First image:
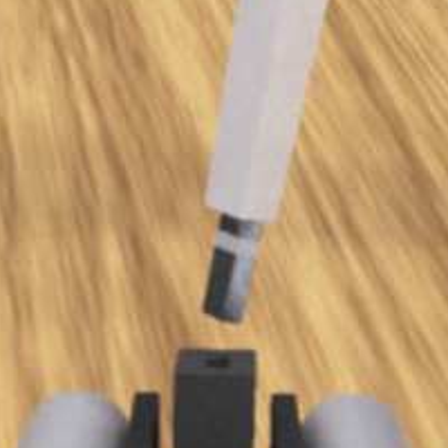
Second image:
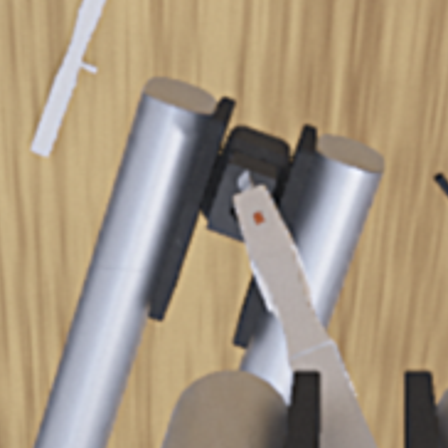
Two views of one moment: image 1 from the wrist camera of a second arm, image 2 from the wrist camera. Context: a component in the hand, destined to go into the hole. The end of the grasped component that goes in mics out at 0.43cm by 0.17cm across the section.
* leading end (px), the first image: (218, 316)
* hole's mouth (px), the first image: (216, 361)
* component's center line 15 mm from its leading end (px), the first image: (254, 140)
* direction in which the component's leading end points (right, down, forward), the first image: [-0.20, 0.96, 0.20]
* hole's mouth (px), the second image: (240, 204)
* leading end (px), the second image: (247, 188)
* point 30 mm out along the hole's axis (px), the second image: (225, 258)
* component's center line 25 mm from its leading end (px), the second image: (271, 249)
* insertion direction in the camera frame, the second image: [-0.06, -0.23, 0.97]
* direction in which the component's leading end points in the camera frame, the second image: [-0.21, -0.31, 0.93]
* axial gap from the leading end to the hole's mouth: 3 mm
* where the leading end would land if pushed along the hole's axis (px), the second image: (248, 183)
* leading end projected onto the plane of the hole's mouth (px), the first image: (218, 353)
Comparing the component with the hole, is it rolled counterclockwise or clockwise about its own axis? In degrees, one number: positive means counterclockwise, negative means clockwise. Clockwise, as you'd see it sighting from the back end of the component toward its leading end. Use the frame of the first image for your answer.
41
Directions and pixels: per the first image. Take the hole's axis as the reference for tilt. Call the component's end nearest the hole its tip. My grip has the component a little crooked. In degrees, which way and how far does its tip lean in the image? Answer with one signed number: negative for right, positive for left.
10°
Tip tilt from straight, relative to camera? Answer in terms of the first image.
2° away from the camera.
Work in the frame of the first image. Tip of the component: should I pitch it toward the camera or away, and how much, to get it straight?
Toward, 2°
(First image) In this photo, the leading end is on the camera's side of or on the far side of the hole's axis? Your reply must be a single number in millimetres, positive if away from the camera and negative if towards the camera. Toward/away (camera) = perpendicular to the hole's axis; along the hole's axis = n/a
3
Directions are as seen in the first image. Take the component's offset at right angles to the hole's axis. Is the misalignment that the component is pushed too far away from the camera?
Yes
